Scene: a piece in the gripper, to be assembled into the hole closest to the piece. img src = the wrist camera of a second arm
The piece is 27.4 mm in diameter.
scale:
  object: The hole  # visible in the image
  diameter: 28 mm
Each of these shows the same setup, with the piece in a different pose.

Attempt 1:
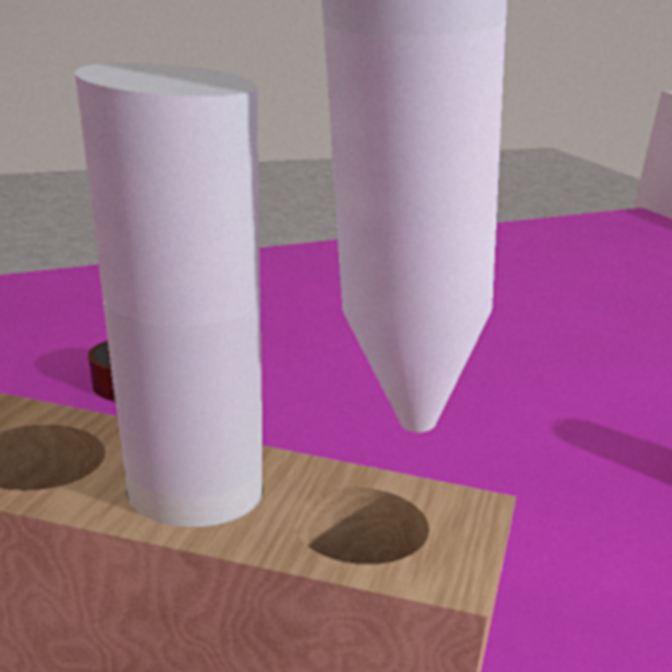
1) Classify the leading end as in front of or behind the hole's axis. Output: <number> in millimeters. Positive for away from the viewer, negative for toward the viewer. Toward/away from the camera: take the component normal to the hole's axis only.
10.1
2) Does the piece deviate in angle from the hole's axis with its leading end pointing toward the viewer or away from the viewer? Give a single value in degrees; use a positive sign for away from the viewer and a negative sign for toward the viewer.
2
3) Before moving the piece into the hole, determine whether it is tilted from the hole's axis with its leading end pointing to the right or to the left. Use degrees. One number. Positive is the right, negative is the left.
6
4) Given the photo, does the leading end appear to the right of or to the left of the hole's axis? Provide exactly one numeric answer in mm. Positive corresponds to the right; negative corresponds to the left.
9.5
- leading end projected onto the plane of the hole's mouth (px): [409, 501]

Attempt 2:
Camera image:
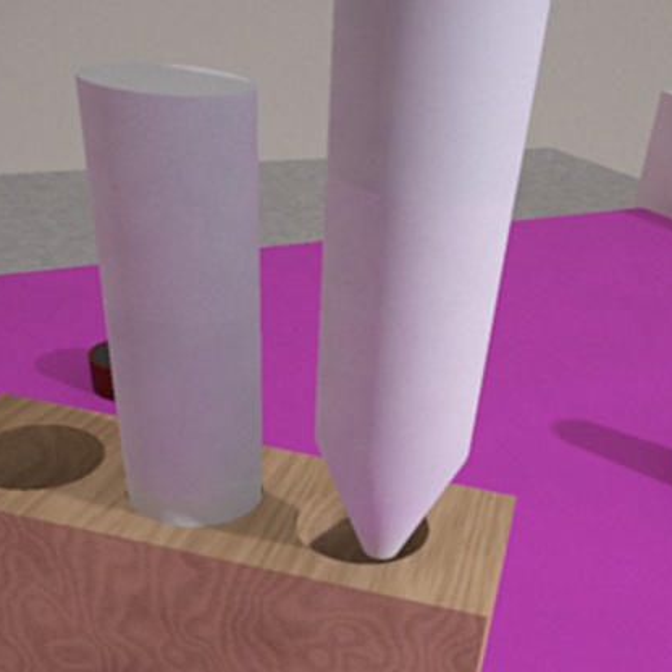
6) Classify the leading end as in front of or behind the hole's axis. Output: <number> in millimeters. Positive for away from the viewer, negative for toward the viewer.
-10.5
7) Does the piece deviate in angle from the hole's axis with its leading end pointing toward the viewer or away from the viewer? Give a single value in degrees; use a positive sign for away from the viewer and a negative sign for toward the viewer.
2
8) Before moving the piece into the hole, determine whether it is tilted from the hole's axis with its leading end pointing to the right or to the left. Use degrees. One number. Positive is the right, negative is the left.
-1
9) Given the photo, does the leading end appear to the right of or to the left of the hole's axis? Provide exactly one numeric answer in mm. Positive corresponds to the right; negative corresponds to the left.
4.0
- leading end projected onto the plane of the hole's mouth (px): [379, 555]

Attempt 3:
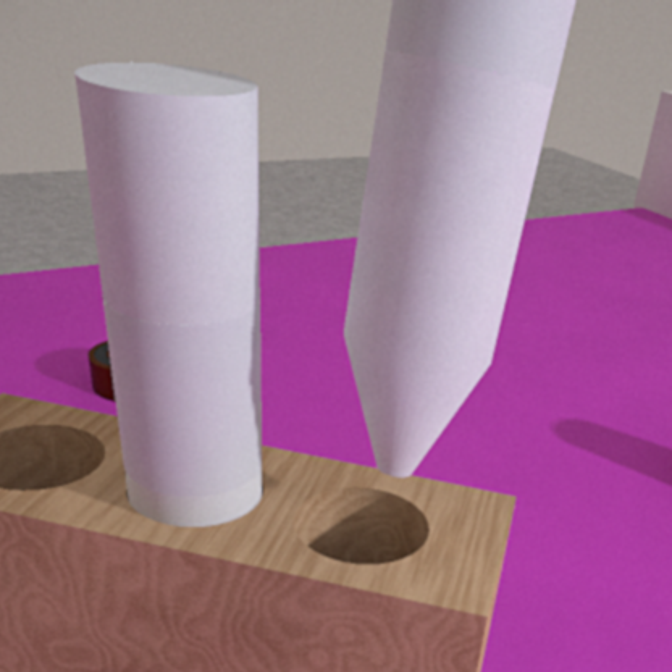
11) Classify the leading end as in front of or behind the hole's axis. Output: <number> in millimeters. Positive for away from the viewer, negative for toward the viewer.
-0.1
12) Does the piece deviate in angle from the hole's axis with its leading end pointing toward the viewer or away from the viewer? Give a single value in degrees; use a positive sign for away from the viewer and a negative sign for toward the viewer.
-9
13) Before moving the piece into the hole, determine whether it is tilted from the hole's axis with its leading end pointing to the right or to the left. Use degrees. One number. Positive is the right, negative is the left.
-5
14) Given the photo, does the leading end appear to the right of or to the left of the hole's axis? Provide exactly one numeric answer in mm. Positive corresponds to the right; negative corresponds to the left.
5.6
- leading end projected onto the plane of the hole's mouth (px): [388, 526]

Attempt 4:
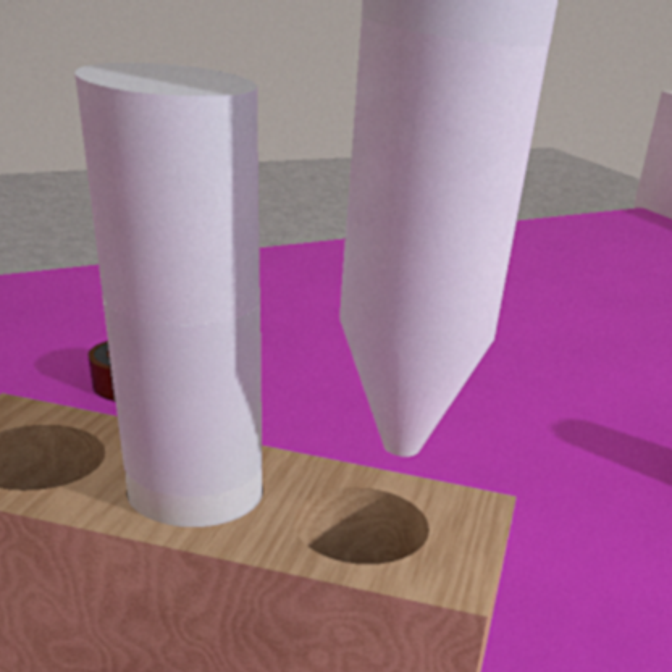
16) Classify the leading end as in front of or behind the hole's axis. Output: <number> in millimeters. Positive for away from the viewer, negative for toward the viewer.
0.0
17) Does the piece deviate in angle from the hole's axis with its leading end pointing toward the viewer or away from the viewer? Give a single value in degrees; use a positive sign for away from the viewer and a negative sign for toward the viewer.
-1
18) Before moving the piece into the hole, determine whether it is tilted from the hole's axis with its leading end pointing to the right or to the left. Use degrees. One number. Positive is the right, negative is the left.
-1
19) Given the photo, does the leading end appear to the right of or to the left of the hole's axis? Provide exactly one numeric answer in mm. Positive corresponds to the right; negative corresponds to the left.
6.5
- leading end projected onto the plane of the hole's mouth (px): [393, 526]

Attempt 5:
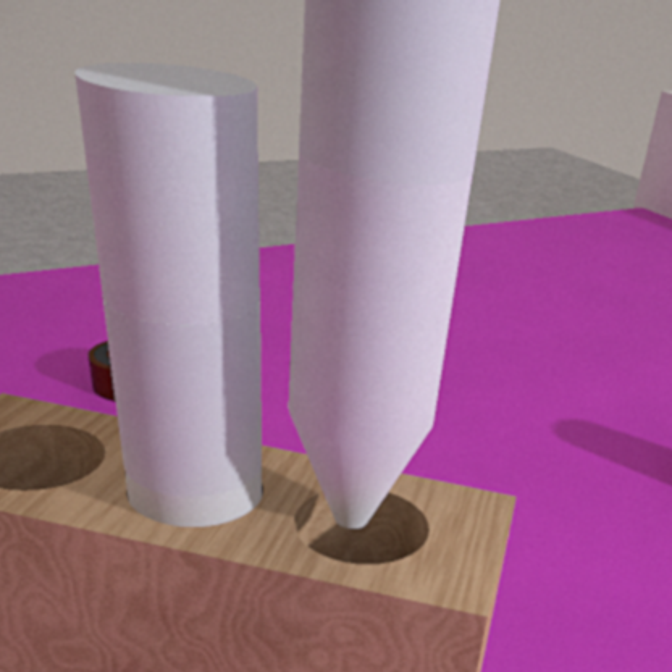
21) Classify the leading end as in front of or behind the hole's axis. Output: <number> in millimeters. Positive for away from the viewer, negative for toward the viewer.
1.1
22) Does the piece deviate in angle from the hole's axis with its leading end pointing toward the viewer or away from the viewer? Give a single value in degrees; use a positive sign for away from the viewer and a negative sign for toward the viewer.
0
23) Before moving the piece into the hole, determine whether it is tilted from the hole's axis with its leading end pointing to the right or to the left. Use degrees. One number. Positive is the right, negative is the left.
-2
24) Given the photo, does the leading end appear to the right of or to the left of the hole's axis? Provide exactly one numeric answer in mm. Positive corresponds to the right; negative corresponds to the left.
-2.3
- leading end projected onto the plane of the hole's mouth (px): [350, 519]

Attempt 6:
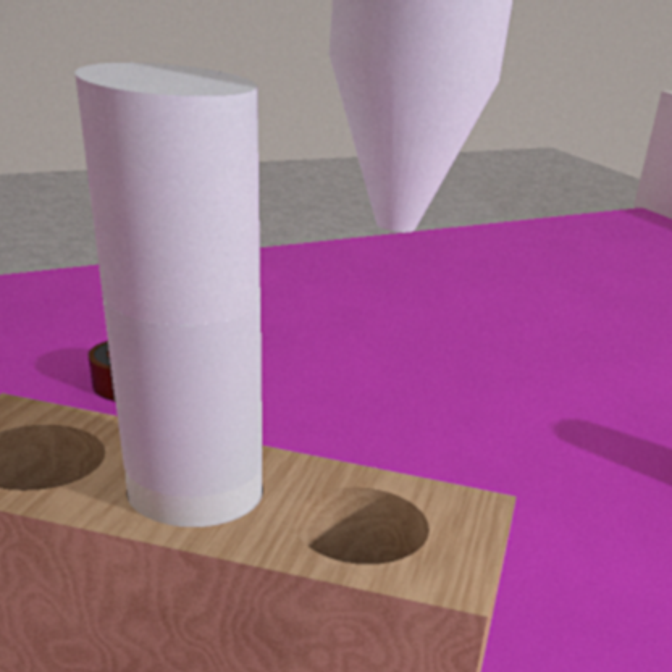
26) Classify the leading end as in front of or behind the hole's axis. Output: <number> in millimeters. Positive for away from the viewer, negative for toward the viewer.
12.1
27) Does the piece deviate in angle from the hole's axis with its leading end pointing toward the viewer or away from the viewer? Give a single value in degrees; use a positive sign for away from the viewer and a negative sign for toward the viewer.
-1
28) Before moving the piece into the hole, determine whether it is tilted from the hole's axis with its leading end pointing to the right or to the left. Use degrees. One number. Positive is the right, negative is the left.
-2
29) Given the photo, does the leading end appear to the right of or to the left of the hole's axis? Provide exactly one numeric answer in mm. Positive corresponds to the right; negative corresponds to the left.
1.9
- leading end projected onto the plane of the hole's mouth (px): [373, 493]

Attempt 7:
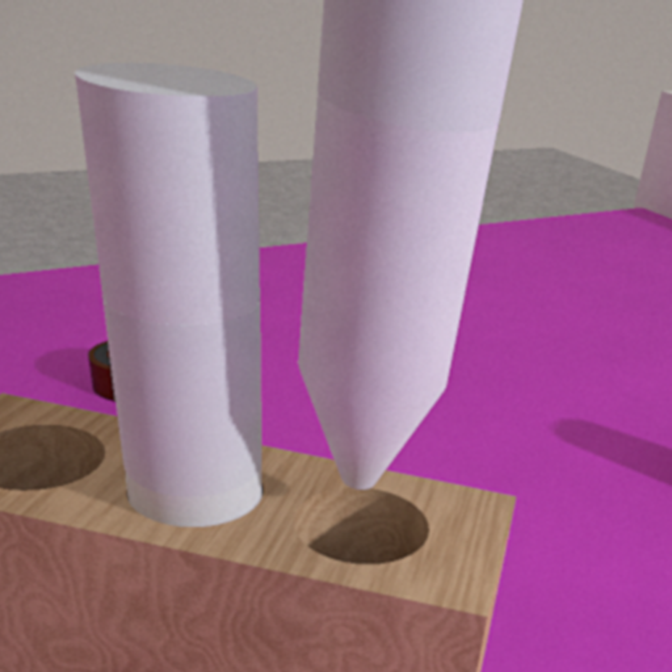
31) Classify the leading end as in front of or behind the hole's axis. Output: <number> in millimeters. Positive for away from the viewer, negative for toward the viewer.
2.7
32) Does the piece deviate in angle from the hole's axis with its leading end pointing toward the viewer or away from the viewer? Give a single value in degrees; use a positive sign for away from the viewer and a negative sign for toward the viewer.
3
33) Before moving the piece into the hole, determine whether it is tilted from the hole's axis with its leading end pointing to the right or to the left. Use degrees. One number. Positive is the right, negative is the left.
-3
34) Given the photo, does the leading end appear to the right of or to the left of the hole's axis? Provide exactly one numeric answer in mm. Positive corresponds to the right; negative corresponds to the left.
-1.3
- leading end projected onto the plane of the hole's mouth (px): [356, 515]

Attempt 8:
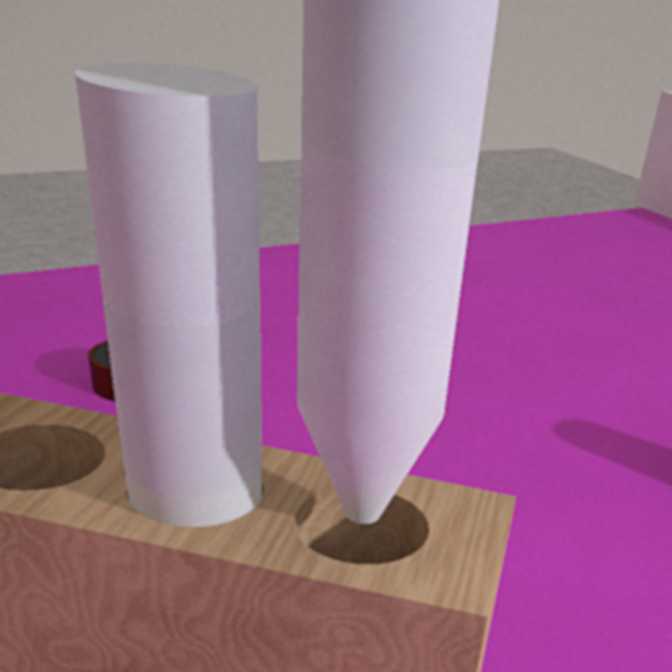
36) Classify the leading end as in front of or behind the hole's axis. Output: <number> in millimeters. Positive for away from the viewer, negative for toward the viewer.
0.0
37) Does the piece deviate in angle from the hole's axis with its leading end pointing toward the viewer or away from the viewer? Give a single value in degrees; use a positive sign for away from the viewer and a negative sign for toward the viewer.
0
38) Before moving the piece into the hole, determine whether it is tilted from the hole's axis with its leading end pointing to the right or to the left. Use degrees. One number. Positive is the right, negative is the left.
0
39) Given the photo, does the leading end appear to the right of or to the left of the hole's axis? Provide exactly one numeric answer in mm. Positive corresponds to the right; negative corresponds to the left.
0.0
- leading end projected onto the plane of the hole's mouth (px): [362, 523]
